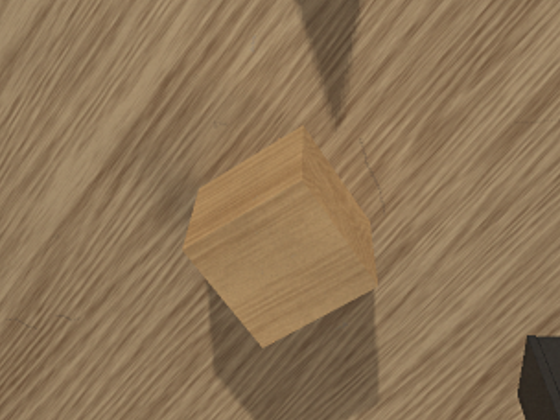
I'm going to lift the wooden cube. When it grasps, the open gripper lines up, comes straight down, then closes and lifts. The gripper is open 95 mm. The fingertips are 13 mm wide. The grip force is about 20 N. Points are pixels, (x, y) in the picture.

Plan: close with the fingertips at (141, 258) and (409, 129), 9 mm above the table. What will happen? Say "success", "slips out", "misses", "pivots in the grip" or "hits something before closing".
success
